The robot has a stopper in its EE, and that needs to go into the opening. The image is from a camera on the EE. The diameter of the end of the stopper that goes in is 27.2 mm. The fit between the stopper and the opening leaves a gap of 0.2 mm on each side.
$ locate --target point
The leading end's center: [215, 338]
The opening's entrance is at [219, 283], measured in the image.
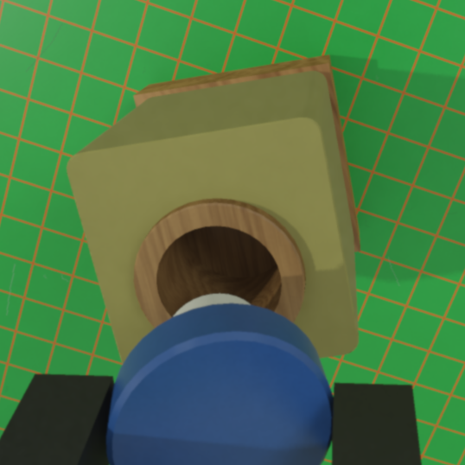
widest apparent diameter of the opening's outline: 126 px
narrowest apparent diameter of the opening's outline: 112 px
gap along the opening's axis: 0.0094 m
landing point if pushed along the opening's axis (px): [222, 314]
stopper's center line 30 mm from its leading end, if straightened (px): [182, 440]
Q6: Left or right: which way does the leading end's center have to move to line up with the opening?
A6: left
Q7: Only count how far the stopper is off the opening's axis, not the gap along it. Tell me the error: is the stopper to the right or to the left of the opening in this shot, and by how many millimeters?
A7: To the right, 3.0 millimeters
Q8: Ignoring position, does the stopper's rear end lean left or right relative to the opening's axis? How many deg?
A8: right, 12.6 degrees
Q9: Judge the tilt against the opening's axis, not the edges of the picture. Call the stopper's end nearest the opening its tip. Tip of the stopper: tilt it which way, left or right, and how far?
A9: 12.6° to the right
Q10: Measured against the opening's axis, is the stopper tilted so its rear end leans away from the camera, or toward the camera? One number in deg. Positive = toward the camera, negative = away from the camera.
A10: 4.9
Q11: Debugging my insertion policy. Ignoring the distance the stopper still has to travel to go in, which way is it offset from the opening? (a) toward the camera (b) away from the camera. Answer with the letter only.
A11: b
